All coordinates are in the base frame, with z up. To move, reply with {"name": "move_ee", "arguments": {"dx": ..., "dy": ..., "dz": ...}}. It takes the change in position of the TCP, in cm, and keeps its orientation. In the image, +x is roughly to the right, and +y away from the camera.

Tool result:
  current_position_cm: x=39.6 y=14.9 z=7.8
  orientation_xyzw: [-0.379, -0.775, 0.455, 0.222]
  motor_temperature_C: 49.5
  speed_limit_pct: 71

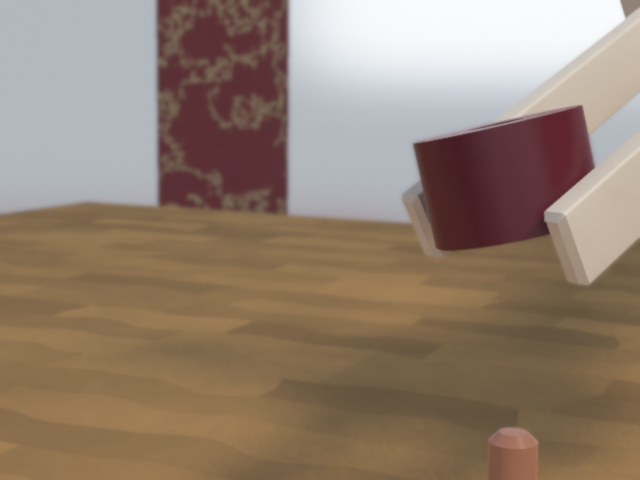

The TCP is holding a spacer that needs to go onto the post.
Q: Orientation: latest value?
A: [-0.379, -0.775, 0.455, 0.222]
